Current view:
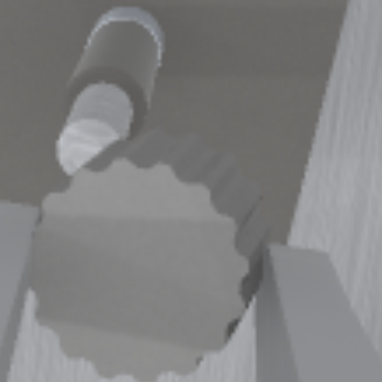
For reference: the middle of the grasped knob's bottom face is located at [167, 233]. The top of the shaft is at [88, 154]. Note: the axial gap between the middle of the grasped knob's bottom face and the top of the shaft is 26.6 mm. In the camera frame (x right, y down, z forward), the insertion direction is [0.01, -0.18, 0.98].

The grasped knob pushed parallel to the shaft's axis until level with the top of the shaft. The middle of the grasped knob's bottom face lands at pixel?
[175, 166]
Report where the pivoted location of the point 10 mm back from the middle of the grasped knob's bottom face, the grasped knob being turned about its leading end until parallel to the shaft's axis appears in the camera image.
[163, 264]
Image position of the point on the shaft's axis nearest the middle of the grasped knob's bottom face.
[65, 219]
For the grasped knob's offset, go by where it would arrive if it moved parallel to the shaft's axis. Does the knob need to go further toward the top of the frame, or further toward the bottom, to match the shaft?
Further toward the top
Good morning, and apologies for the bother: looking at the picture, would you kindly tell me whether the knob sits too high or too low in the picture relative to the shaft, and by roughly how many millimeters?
Too low, by 1.3 mm
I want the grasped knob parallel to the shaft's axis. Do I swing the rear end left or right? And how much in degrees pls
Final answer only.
10° right
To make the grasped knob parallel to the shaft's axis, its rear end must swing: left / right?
Right
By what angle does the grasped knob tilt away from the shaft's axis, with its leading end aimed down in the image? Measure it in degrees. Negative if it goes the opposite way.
1
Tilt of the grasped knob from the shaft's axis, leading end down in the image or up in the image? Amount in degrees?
1° down
